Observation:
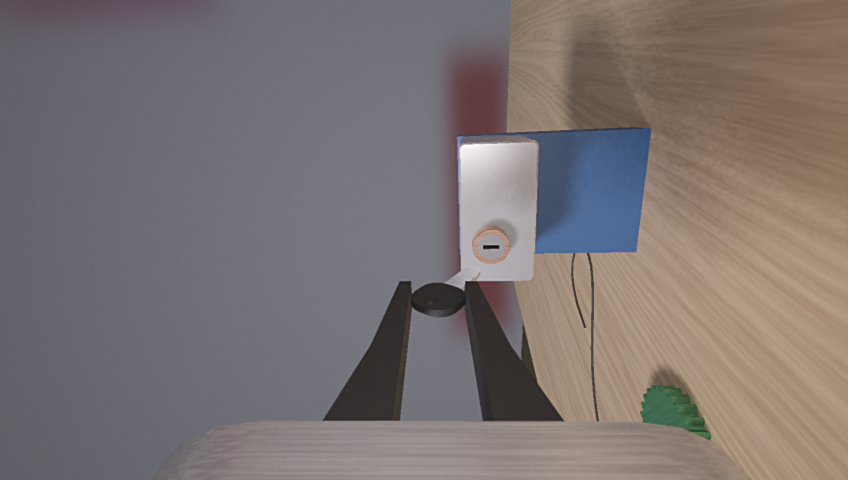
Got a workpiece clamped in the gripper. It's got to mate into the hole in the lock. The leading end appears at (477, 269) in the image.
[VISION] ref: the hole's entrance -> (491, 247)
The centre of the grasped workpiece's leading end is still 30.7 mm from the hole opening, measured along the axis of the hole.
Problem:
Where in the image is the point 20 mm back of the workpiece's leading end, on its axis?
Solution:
(454, 286)

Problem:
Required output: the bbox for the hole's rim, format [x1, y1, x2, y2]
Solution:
[483, 244, 499, 249]

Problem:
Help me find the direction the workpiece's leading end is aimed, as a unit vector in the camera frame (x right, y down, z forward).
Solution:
[0.59, -0.29, 0.76]

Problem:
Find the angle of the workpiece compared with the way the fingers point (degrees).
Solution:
36

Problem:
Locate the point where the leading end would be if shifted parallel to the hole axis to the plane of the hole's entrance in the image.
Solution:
(475, 247)

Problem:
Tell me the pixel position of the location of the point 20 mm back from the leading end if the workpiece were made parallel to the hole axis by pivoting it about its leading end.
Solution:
(479, 287)

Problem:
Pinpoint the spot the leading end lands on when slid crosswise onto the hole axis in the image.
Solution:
(496, 269)

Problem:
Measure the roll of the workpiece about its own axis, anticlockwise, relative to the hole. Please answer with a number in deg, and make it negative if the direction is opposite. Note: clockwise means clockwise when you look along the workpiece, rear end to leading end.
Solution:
-2

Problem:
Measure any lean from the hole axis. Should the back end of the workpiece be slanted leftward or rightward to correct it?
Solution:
It should be slanted rightward.

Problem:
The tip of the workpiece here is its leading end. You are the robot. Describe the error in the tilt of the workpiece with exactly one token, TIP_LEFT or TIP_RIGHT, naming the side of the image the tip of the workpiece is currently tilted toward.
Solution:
TIP_RIGHT

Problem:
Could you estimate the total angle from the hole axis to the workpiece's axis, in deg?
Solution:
32
